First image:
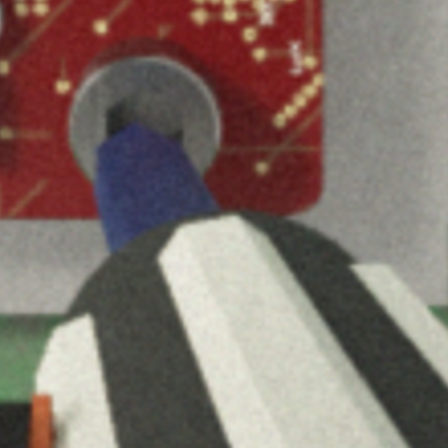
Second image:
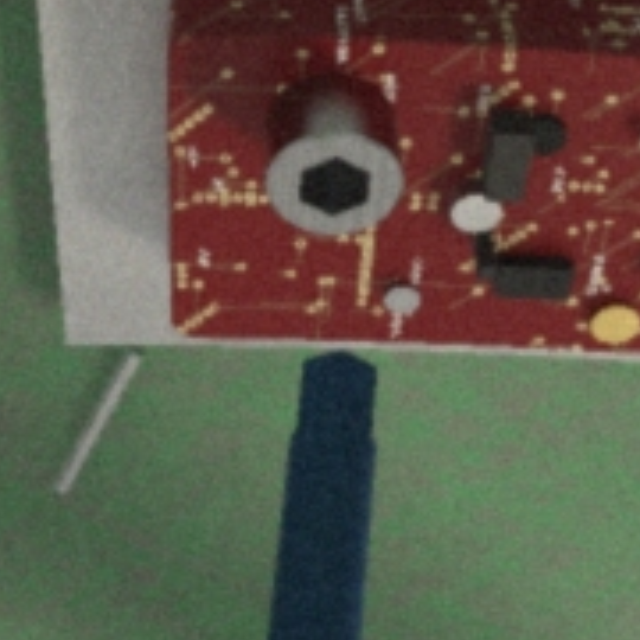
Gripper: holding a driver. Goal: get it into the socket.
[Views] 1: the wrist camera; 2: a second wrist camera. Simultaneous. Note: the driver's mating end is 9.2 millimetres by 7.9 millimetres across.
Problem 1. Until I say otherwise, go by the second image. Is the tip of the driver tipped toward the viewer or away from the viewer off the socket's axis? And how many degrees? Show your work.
If it were straight, the driver would be seen about 47° from end-on
It's seen about 51° from end-on
Its rear end leans 51 - 47 = 4° away from the viewer, so its tip points toward the viewer
So: 4° toward
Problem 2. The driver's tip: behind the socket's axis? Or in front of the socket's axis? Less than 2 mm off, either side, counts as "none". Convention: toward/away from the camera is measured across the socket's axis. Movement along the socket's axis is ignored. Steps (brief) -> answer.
The second image: tip at (339, 372), socket at (334, 186)
The first image: tip at (138, 168), socket at (144, 130)
Let g be the gap along the axis, d the offset away from the second image's camera, and s the offset to the right in the second image
s ≈ -0.5 mm
In the second image it looks 20.1 mm out along the axis: 0.65 g + 0.76 d = 20.1
In the first image it looks 3.6 mm out along the axis: 0.23 g - 0.95 d + 0.21 s = 3.6
Solving: g = 27.7 mm, d = 2.8 mm
So: Behind
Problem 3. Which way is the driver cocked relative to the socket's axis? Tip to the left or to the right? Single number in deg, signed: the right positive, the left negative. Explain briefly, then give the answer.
Tip at (339, 372)
30 mm back along its center line: (317, 608)
If it were straight, that would be at (349, 597)
The difference has a component of 33.3 px to the left
At about 10.22 px/mm, that's 33.3 / 10.22 = 3.3 mm
Its rear end leans asin(3.3 / 30) = 6° that way, so its tip points to the right
So: 6
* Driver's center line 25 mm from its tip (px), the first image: (161, 224)
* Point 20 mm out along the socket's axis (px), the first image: (139, 178)
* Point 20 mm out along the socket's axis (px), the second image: (341, 304)
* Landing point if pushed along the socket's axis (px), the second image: (331, 205)
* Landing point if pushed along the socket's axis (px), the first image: (145, 103)
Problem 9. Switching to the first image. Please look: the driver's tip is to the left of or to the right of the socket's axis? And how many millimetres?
0.1 mm right
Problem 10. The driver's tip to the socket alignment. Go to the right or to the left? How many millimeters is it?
0.1 mm left
